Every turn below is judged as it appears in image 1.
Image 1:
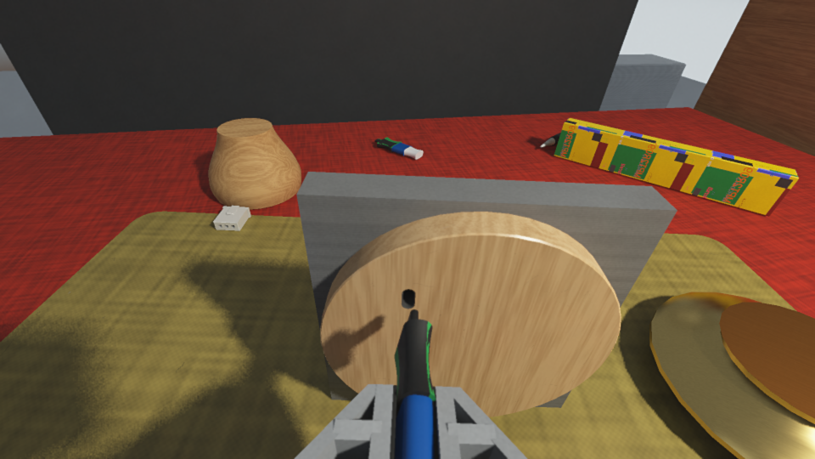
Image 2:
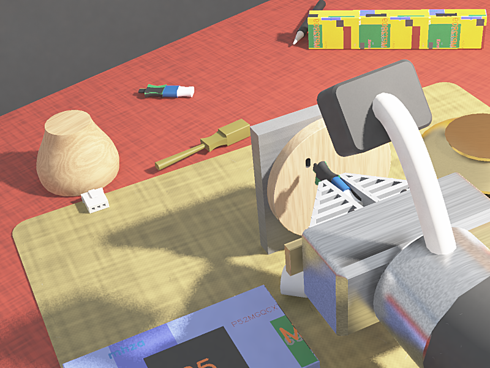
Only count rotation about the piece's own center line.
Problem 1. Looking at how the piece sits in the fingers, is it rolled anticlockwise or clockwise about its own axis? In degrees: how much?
9.1° clockwise
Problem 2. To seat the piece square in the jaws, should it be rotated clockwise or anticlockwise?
Anticlockwise
